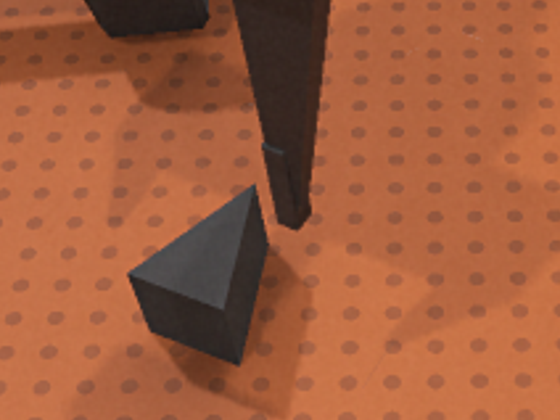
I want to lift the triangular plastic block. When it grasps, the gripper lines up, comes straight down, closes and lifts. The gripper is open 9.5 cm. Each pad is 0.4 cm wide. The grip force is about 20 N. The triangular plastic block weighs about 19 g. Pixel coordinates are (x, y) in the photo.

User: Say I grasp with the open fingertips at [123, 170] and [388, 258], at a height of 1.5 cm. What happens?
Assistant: It's held firmly, and lifts cleanly.
